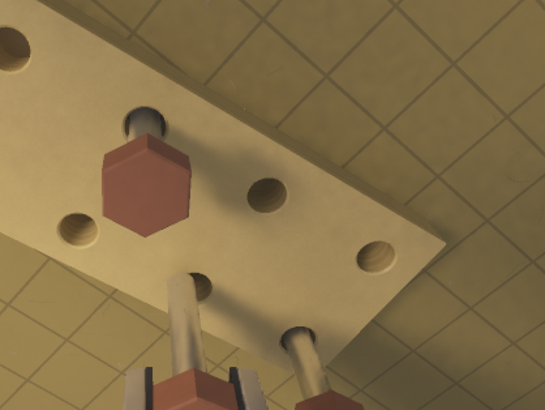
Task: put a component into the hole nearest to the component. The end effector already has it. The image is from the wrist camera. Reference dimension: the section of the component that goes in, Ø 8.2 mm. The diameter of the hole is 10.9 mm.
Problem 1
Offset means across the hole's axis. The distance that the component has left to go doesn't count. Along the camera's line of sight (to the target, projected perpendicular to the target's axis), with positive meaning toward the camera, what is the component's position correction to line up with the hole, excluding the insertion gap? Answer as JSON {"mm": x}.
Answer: {"mm": -4.1}
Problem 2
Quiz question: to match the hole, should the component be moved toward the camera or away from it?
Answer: Away from it
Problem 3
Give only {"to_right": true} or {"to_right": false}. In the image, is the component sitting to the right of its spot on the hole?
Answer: {"to_right": false}
